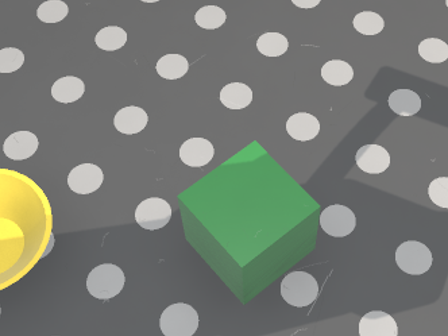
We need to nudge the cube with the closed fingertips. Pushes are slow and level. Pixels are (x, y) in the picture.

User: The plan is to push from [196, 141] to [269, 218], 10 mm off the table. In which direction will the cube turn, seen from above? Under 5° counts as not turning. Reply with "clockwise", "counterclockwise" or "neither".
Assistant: clockwise
